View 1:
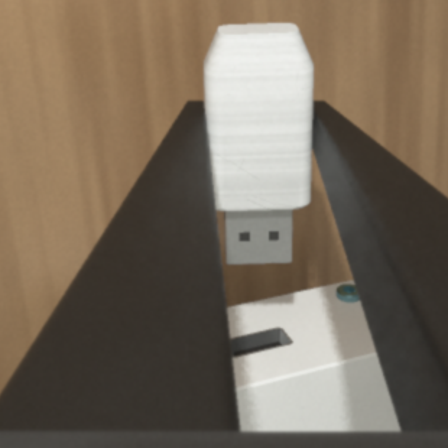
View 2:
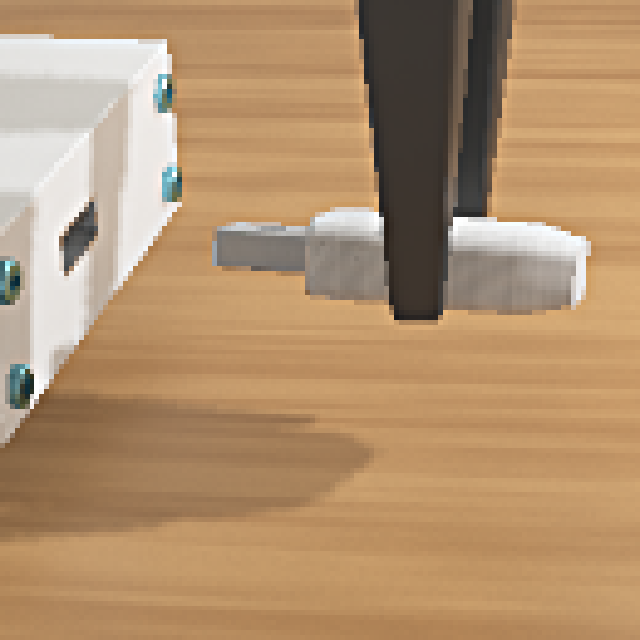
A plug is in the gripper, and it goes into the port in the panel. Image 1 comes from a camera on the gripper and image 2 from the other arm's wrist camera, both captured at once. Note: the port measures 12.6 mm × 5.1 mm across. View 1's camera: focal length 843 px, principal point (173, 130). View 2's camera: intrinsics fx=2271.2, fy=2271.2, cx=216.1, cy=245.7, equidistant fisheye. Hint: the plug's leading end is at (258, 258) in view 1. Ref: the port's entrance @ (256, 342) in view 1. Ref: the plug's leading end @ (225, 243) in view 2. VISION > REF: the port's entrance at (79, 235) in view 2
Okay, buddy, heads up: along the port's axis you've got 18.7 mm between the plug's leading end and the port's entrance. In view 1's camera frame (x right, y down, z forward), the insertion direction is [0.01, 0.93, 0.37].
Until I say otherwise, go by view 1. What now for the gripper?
Turn the plug 20° counterclockwise, as seen from its tail end. Then push it straight in.
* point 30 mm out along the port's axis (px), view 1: (261, 203)
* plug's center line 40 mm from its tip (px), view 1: (257, 47)
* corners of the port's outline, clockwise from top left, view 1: (221, 341), (279, 328), (291, 342), (231, 357)
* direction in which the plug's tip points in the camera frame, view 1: [0.04, 0.94, 0.35]
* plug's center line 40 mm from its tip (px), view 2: (553, 270)
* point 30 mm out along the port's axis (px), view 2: (314, 249)
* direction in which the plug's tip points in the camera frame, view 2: [-0.96, -0.08, 0.25]
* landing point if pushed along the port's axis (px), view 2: (80, 235)
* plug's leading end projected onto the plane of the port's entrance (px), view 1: (255, 342)

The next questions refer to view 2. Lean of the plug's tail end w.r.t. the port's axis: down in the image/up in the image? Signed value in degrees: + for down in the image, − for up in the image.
1
